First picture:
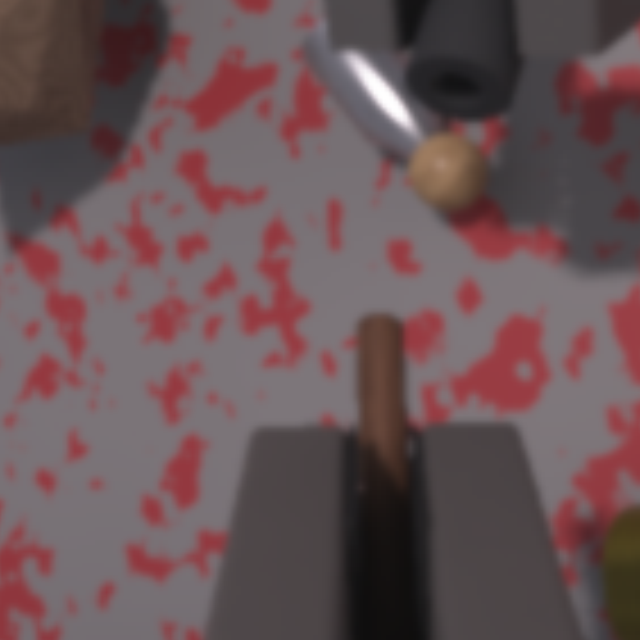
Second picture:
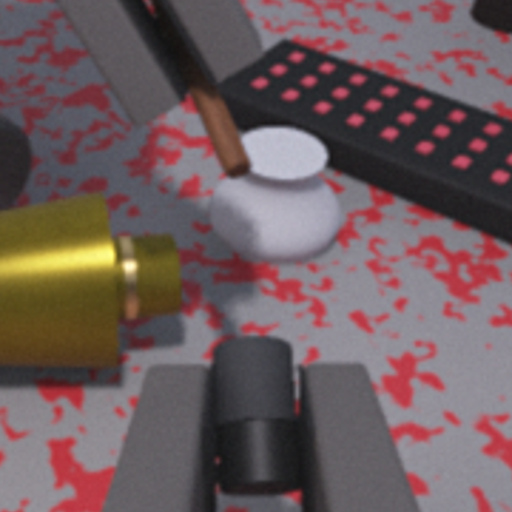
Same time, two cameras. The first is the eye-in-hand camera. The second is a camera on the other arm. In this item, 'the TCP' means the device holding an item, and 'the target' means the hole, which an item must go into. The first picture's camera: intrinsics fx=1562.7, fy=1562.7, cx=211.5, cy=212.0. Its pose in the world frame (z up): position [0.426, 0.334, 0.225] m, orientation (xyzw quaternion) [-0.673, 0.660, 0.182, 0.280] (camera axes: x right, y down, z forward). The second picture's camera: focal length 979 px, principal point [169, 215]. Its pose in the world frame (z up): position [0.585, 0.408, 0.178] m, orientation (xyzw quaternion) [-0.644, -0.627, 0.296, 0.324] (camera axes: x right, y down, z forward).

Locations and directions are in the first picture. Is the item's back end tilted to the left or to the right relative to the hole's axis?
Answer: right
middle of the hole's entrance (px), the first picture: [456, 90]
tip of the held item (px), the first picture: [379, 322]
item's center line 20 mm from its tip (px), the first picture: [385, 488]
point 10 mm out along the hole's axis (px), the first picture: [435, 154]
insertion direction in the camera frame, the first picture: [0.33, -0.82, 0.47]
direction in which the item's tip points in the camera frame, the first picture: [0.02, -0.85, 0.53]
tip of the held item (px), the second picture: [239, 171]
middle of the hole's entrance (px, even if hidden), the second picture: [251, 347]
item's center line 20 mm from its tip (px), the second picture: [203, 91]
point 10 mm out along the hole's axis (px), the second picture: [247, 292]
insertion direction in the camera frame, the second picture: [0.03, 0.91, -0.41]
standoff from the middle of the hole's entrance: 33.9 mm
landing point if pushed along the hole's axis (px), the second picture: [251, 347]
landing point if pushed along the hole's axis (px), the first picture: [456, 90]
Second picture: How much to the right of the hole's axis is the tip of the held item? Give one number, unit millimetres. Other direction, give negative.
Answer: 0.0
